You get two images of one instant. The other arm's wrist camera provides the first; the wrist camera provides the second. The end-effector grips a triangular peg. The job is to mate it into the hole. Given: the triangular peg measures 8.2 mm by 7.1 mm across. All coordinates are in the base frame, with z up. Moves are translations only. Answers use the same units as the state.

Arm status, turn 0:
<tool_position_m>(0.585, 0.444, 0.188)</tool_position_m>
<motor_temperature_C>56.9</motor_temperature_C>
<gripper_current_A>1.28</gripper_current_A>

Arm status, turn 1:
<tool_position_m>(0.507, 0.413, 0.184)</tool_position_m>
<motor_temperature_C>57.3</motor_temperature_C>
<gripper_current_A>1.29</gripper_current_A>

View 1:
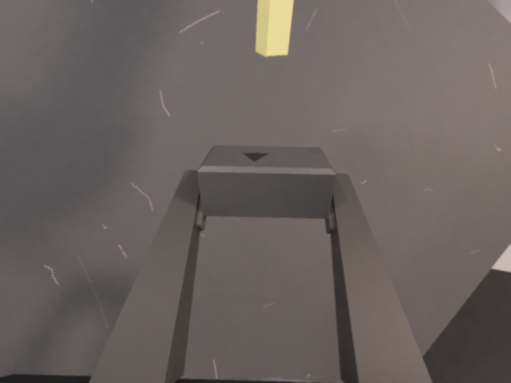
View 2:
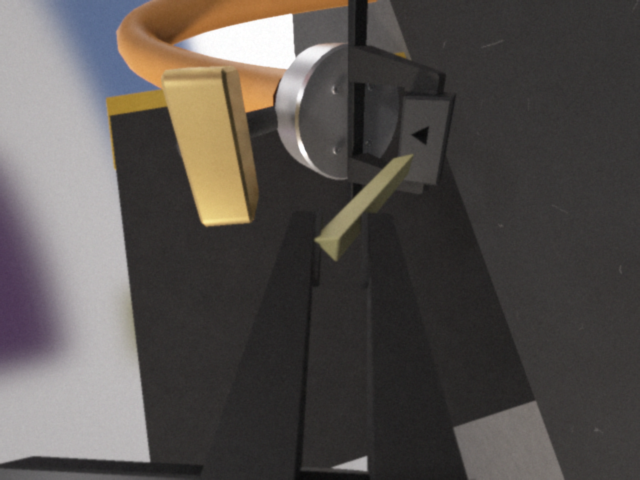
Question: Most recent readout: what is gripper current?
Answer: 1.29 A
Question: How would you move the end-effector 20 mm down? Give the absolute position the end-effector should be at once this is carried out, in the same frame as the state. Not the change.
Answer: (0.507, 0.413, 0.164)
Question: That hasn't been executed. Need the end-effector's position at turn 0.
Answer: (0.585, 0.444, 0.188)
